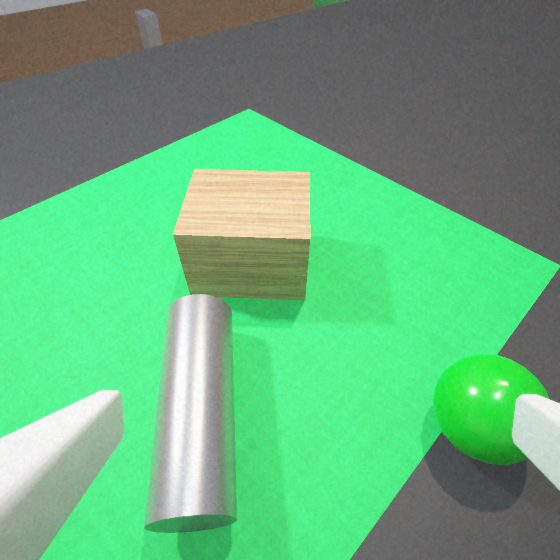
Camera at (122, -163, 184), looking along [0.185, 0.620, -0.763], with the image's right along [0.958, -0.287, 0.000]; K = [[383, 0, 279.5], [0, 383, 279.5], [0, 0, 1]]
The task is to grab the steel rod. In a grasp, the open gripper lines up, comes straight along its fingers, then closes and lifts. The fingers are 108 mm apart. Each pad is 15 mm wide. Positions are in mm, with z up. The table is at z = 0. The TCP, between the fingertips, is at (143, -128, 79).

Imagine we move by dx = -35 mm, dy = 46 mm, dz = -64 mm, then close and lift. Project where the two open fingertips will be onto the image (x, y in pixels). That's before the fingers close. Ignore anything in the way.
(83, 393) and (317, 395)

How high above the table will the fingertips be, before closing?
15 mm

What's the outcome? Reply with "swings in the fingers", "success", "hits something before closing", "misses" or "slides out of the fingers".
success
